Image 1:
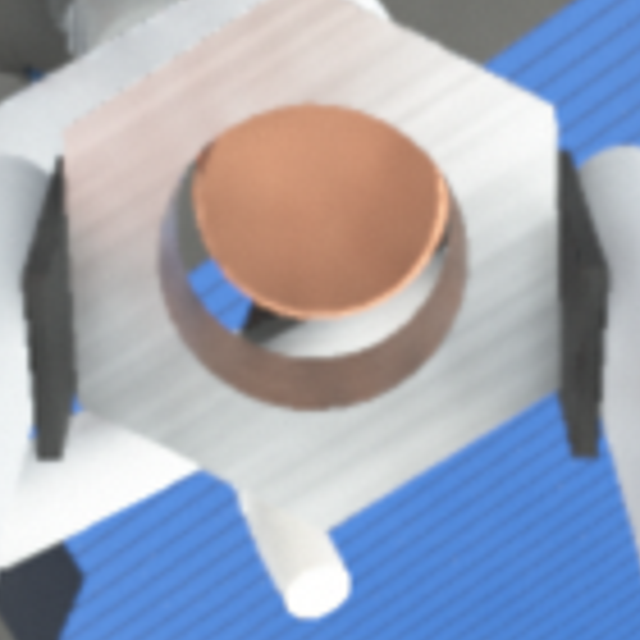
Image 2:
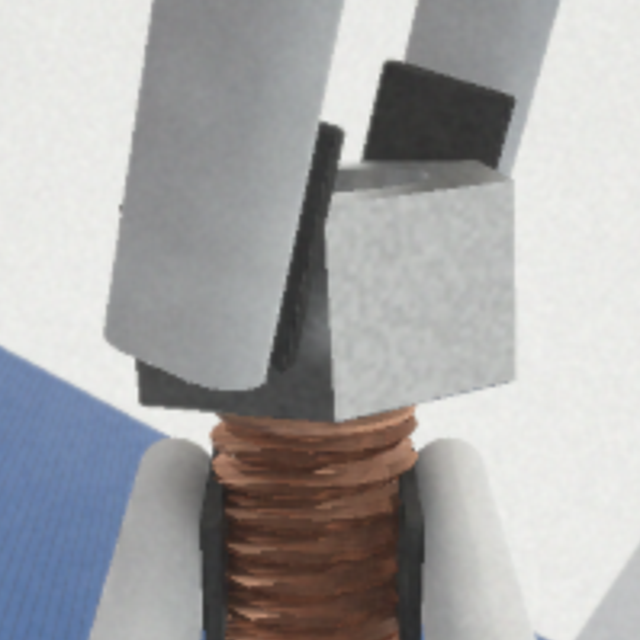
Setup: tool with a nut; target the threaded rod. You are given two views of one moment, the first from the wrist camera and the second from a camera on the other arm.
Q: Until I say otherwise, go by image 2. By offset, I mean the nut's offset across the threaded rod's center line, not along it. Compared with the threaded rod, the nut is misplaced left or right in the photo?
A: Right

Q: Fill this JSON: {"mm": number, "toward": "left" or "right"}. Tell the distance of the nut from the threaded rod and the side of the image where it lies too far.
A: {"mm": 1.0, "toward": "right"}

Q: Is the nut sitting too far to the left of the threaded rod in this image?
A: No

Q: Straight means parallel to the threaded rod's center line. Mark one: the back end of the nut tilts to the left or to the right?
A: left

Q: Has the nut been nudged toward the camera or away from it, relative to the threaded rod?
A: Toward it

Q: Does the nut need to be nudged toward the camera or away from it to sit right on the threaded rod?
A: Away from it

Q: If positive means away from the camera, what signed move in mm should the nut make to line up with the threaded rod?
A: +1.6 mm
